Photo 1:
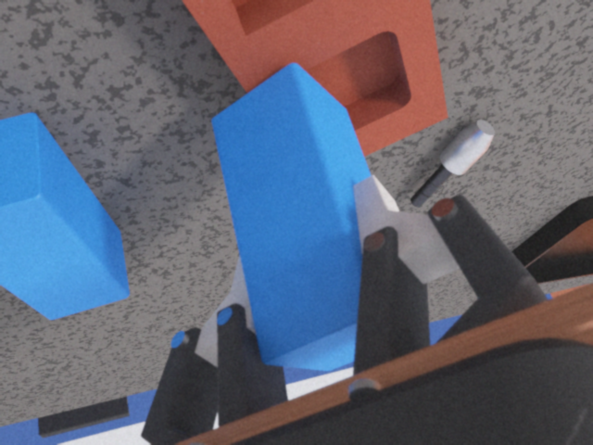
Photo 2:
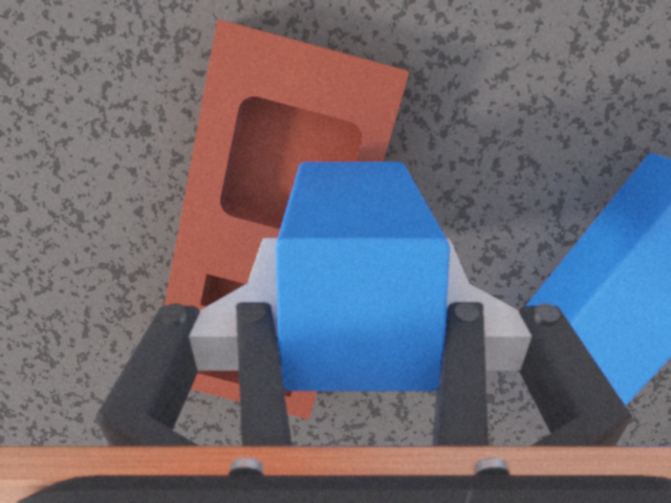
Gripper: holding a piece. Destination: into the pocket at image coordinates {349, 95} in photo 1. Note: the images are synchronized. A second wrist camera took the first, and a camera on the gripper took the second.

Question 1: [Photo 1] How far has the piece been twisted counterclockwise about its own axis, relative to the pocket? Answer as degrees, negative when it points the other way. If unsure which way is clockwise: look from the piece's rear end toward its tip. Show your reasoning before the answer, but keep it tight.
Across its tip, its midline runs from [243, 139] to [321, 87]
Matched to the pocket, that would run from [236, 134] to [326, 94]
So it's rolled about 15° counterclockwise
Answer: 15
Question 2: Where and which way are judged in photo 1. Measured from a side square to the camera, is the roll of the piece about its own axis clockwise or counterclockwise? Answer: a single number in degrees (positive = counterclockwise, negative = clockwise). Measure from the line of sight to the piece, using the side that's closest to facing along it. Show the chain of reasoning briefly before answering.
Across its tip, its midline runs from [243, 139] to [321, 87]
Square to the camera, that would run from [233, 129] to [328, 100]
So it's rolled about 25° counterclockwise
Answer: 25
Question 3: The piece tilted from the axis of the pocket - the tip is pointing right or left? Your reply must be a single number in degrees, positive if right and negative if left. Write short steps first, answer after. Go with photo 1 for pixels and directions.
Tip at [281, 114]
50 mm back along its center line: [326, 268]
If it were straight, that would be at [337, 264]
The difference has a component of 11.8 px left
At about 4.06 px/mm, that's 11.8 / 4.06 = 2.9 mm
Its rear end leans asin(2.9 / 50) = 3° that way, so its tip points right
Answer: 3
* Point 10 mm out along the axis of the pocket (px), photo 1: [361, 119]
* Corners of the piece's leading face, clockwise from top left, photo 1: [210, 119], [293, 61], [346, 110], [271, 157]
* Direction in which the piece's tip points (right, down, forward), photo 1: [-0.24, -0.85, 0.48]
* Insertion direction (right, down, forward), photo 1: [-0.29, -0.82, 0.49]
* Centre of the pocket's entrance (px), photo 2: [289, 170]
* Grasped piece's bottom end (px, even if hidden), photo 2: [351, 212]
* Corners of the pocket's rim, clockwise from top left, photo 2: [241, 92], [366, 125], [334, 243], [217, 212]
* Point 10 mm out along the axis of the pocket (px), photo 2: [284, 177]
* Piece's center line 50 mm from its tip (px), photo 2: [357, 277]
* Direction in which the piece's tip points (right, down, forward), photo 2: [0.00, -0.32, 0.95]
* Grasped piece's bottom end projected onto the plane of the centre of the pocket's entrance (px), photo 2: [351, 211]
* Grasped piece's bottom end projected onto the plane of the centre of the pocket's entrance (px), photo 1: [280, 112]
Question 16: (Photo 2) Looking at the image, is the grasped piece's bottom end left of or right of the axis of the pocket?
Right
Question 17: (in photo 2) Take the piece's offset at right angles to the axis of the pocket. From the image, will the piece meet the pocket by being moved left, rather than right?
Yes
